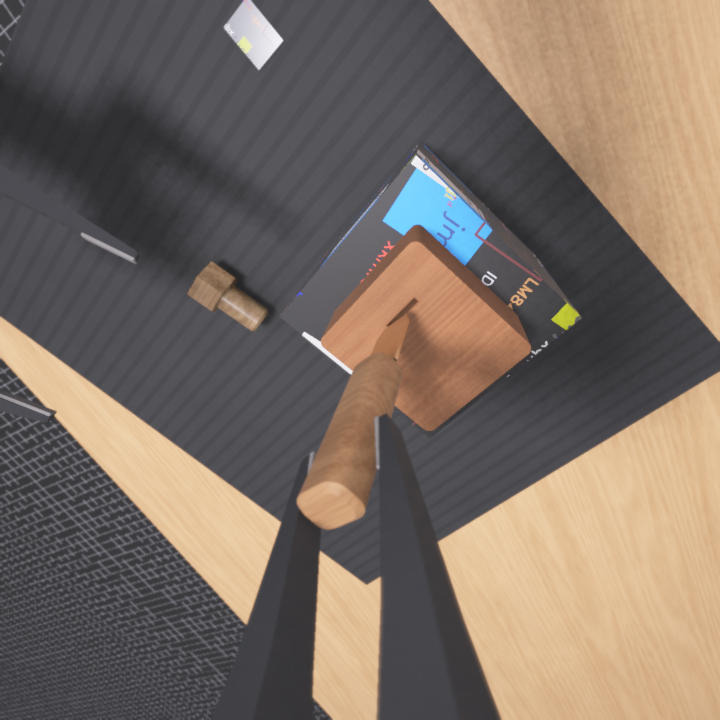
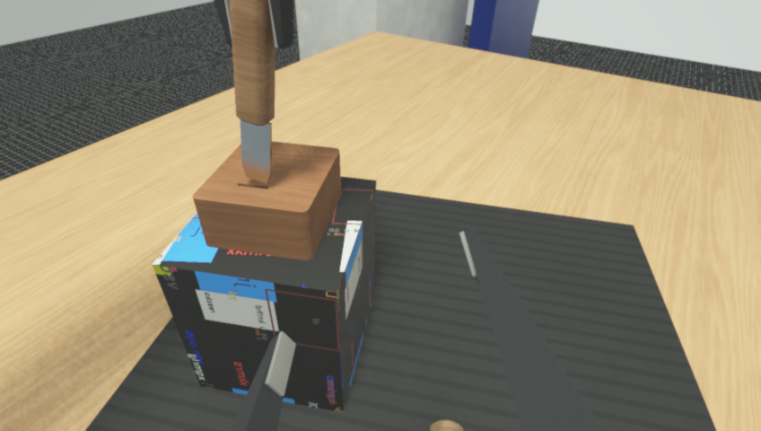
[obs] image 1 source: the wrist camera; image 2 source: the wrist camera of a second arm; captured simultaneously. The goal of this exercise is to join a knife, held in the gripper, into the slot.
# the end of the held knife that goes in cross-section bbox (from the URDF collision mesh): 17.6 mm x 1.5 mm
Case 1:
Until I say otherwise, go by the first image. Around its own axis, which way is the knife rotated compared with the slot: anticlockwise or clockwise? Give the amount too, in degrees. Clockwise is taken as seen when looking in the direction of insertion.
7° clockwise

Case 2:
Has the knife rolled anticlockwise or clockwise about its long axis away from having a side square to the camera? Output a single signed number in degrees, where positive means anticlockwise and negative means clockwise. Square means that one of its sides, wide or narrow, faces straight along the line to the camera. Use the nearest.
-32

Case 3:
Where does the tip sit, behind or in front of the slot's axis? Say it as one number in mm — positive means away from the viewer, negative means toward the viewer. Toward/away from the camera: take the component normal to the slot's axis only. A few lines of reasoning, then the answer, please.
The first image: tip at [395, 322], slot at [402, 314]
The second image: tip at [257, 180], slot at [253, 185]
Let g be the gap along the axis, d the offset away from the first image's camera, and s the offset to the right in the first image
s ≈ -2.2 mm
In the first image it looks 3.9 mm out along the axis: 0.38 g + 0.93 d + 0.01 s = 3.9
In the second image it looks 2.7 mm out along the axis: 0.85 g + 0.06 d + 0.52 s = 2.7
Solving: g = 4.4 mm, d = 2.4 mm
Answer: 2.4

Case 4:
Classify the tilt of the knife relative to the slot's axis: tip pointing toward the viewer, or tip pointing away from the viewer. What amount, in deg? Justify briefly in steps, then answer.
If it were straight, the knife would be seen about 23° from end-on
It's seen about 30° from end-on
Its back end leans 30 - 23 = 7° away from the viewer, so its tip points toward the viewer
Answer: 7° toward

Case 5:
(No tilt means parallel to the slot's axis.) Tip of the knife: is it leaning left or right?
Right.

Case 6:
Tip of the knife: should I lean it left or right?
Left.

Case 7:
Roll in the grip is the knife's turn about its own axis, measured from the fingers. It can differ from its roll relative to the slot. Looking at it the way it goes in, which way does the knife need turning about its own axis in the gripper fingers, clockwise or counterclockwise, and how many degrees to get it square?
8° clockwise

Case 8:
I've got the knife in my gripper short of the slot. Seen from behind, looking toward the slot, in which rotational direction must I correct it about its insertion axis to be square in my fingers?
Clockwise
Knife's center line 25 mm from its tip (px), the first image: [385, 351]
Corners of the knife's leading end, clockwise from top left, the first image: [384, 329], [406, 313], [407, 314], [385, 330]
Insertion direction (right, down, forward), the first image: [0.13, -0.46, 0.88]
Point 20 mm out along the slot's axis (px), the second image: [247, 155]
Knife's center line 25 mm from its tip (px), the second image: [256, 142]
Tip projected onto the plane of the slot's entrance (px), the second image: [258, 186]
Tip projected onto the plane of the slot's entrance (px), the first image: [396, 318]

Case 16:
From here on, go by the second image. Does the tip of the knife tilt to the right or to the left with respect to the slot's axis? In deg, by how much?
7° left

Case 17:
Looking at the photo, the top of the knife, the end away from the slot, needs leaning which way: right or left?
left

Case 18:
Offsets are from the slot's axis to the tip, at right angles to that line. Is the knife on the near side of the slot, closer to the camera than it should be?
Yes

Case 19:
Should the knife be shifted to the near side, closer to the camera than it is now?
No
